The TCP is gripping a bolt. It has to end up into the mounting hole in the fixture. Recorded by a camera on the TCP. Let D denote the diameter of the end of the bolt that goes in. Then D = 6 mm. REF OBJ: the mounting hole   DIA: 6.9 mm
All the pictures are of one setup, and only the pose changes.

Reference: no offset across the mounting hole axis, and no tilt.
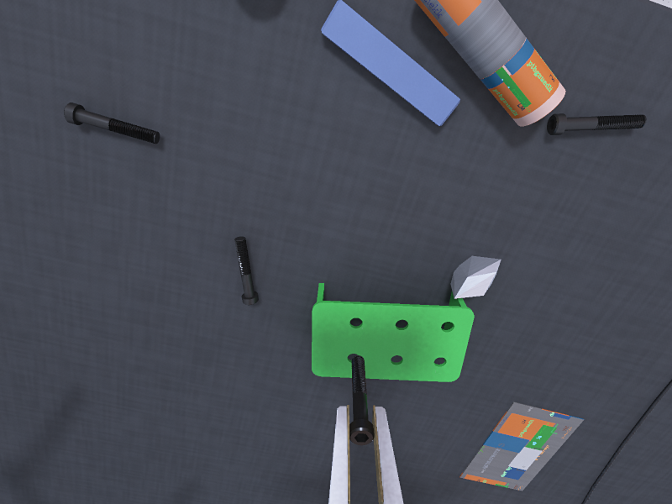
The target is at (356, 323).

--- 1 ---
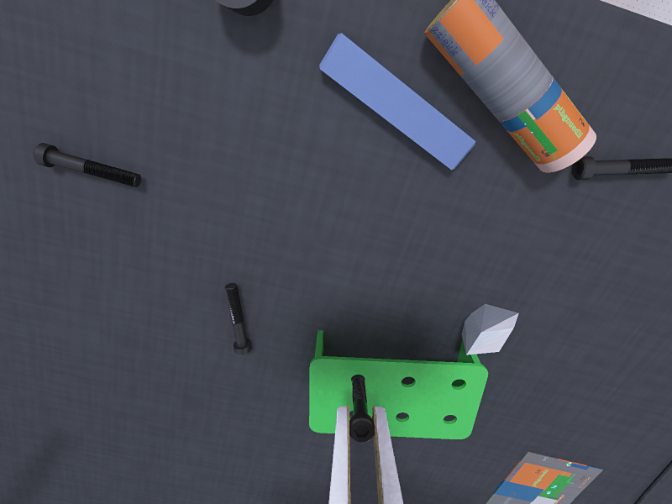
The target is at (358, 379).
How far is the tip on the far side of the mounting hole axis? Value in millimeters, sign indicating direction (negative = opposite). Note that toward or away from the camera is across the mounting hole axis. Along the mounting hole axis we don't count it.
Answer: -3

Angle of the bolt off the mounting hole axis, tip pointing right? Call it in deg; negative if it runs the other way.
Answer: -1

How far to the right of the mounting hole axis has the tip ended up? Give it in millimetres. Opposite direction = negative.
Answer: 0
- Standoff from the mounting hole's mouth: 4 mm

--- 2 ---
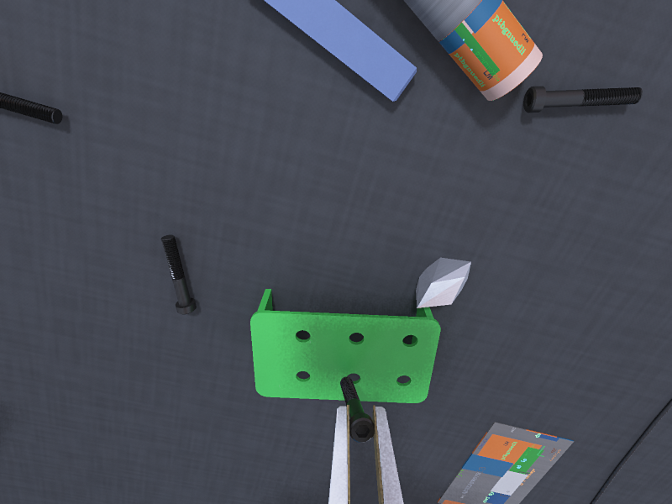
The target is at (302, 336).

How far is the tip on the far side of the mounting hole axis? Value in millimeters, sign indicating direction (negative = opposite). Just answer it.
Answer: 22

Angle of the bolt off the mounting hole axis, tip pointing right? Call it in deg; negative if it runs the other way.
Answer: -7

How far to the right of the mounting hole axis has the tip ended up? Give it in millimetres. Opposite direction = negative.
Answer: 21
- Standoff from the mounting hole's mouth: 5 mm

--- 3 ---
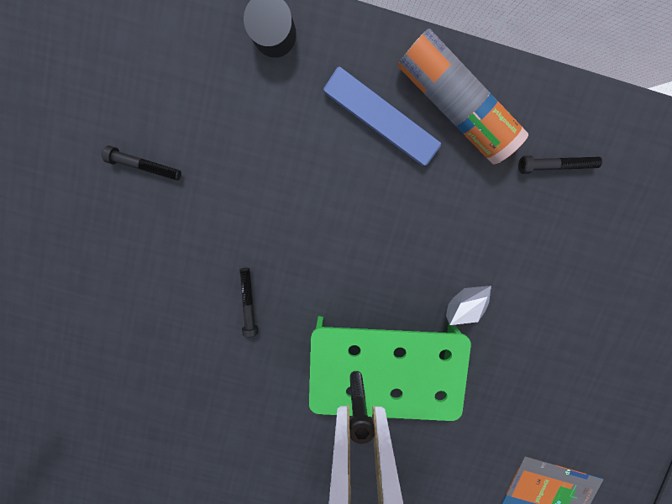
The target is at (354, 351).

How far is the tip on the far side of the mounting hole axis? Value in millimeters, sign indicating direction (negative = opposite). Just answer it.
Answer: 0

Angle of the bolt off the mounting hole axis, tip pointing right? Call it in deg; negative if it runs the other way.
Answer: -1

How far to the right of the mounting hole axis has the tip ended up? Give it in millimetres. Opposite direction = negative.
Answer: 0
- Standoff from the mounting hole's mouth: 25 mm

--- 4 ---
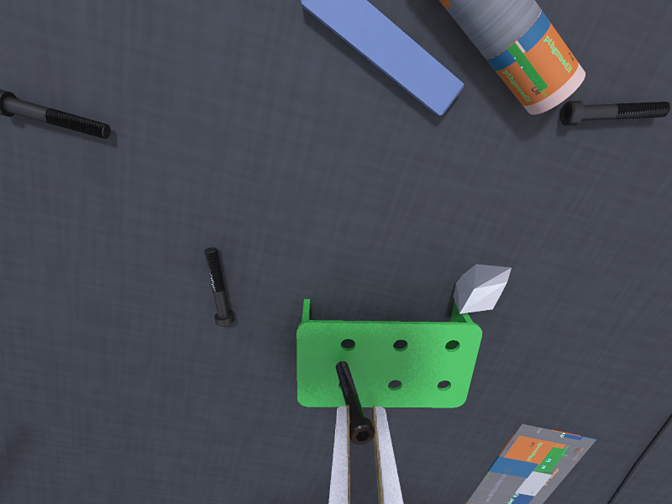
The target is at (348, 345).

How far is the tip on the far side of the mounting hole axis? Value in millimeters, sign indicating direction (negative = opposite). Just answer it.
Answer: 10

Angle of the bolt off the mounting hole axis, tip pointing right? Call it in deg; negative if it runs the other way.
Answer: -9

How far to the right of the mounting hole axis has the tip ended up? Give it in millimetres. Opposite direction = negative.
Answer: -4
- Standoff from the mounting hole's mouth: 2 mm
